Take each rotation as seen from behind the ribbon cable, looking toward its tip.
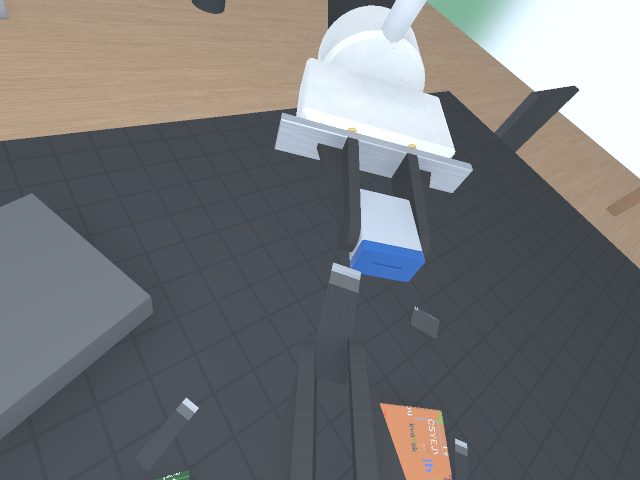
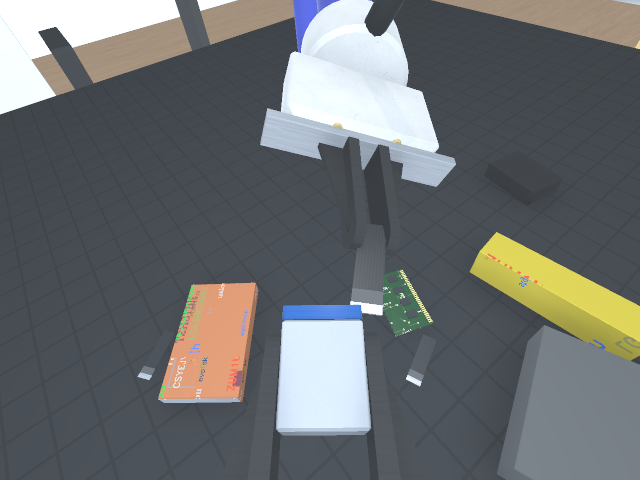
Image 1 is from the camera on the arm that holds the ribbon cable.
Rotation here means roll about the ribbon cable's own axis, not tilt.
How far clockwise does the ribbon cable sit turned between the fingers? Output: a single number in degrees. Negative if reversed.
19
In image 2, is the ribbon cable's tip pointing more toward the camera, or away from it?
Toward
